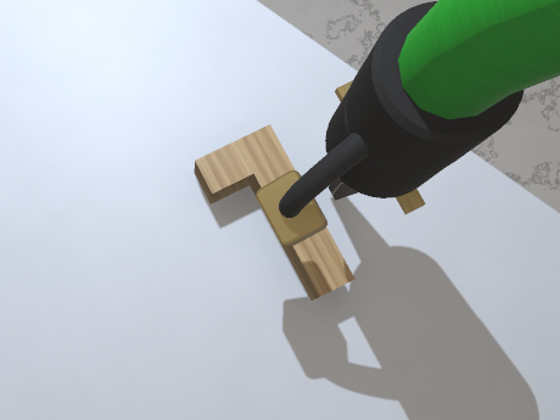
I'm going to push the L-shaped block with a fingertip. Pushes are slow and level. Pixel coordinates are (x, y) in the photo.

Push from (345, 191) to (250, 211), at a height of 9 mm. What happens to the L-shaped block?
It slides along with almost no turn.
